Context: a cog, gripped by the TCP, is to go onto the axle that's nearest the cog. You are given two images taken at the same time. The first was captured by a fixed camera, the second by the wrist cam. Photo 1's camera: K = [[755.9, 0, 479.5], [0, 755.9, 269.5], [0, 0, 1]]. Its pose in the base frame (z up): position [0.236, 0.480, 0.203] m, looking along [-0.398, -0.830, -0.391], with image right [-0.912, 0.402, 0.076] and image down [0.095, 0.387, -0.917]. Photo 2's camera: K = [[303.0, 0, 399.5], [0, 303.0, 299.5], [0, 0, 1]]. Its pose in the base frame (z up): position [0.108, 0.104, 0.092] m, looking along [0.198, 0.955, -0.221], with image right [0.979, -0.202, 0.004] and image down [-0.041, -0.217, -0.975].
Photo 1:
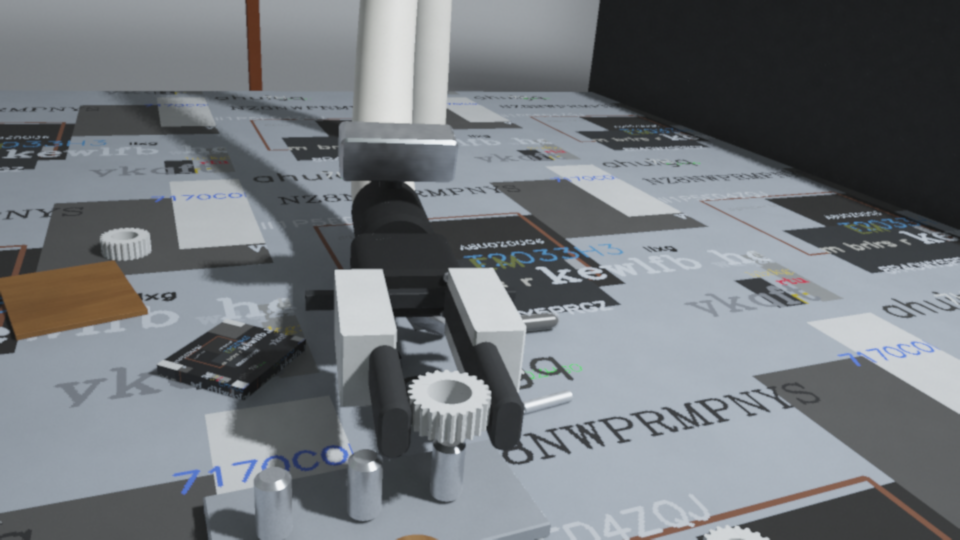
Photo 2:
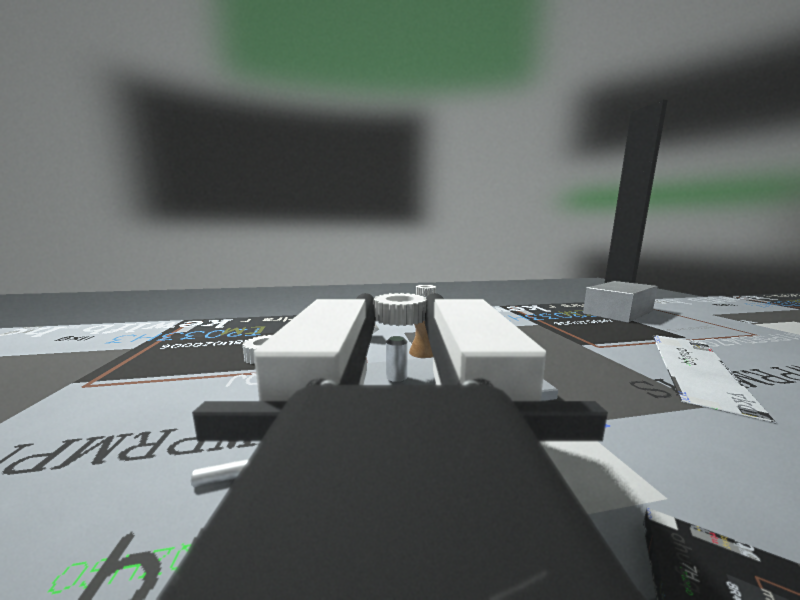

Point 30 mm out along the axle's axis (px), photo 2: (396,286)
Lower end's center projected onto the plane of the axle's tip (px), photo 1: (445,444)
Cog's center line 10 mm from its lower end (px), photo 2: (400,301)

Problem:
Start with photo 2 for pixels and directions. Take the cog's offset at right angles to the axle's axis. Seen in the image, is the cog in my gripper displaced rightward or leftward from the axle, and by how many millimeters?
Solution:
Rightward, 2 mm

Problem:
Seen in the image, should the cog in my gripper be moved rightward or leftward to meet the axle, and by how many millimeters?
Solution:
Leftward, 2 mm
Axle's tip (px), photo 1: (449,439)
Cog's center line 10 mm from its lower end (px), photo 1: (449,395)
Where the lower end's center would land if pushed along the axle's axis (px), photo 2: (400,336)
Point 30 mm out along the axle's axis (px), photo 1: (454,370)

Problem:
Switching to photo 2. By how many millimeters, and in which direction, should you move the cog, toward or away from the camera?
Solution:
3 mm toward the camera

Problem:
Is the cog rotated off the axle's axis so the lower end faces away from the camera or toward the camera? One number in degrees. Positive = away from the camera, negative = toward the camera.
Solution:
0
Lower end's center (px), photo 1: (447,418)
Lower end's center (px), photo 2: (400,318)
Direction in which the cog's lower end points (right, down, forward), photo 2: [0.00, 0.98, 0.22]
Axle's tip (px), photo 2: (396,338)
